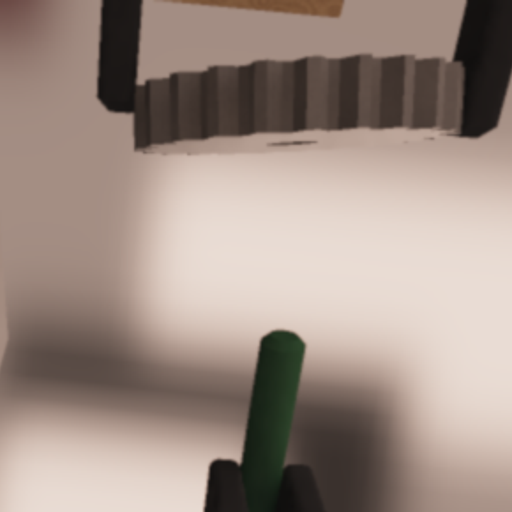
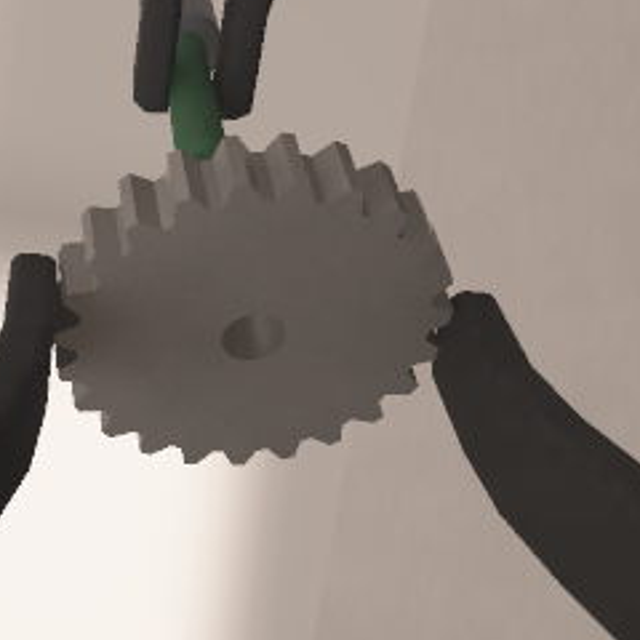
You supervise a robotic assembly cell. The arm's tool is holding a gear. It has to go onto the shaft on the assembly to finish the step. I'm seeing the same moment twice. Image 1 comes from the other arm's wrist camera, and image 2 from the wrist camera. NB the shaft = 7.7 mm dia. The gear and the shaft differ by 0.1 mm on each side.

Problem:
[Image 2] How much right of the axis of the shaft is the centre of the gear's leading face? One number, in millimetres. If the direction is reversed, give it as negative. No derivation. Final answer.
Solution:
1.9

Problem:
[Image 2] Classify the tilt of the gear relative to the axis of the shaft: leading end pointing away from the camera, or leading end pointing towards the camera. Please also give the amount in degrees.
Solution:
towards, 17°

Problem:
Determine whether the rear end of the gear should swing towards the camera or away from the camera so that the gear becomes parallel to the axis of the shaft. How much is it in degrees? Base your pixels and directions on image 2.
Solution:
towards, 17°

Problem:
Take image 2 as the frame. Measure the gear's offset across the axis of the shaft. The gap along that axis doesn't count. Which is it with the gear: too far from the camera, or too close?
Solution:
Too far from the camera, 4.6 mm.

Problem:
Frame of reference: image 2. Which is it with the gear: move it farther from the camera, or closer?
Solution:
Move it closer to the camera, 4.6 mm.
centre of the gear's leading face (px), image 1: [291, 143]
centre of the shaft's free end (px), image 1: [284, 335]
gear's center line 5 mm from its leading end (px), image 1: [292, 108]
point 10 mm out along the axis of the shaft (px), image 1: [294, 277]
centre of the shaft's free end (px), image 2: [204, 167]
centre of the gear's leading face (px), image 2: [242, 287]
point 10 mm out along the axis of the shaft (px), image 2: [209, 195]
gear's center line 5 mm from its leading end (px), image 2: [248, 315]
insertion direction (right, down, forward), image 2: [0.03, -0.46, 0.89]
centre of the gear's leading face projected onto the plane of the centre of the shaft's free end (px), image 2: [223, 193]
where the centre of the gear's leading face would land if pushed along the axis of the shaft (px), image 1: [262, 325]

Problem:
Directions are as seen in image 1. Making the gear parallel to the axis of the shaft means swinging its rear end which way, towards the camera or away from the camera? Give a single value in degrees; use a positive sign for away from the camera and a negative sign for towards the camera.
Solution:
-15
